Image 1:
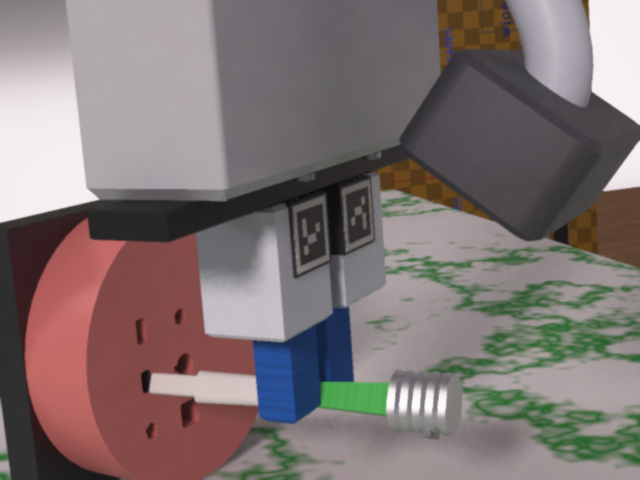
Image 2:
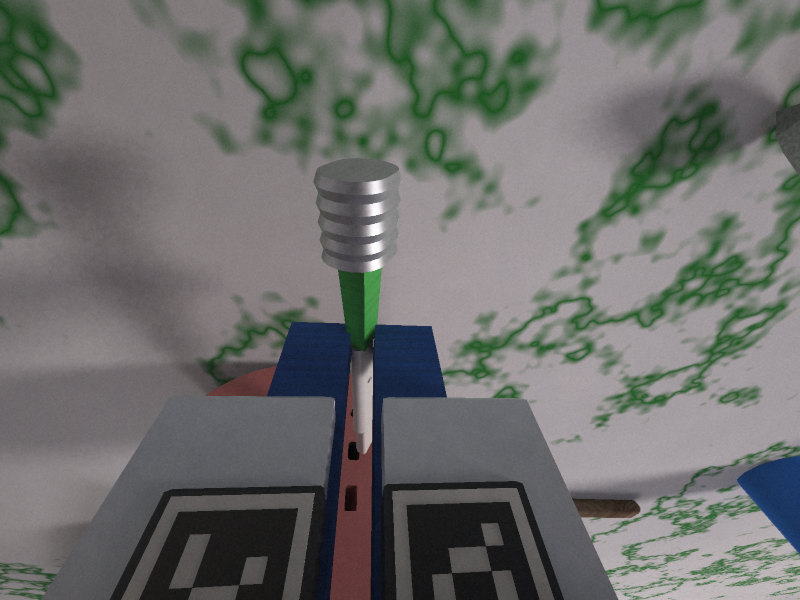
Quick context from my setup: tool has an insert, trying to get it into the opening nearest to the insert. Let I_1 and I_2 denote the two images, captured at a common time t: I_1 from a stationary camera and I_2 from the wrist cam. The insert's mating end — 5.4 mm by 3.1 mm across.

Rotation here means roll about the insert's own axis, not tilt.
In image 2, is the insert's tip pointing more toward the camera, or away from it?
Away
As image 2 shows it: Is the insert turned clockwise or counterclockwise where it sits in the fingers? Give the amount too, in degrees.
Clockwise, 27 degrees
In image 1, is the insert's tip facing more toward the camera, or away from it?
Away
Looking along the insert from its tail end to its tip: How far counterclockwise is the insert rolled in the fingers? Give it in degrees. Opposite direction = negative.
-27
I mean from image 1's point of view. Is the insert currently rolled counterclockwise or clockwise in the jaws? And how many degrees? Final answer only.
Clockwise, 27 degrees
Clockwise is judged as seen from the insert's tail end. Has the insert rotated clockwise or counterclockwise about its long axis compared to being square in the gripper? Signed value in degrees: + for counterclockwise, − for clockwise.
-27
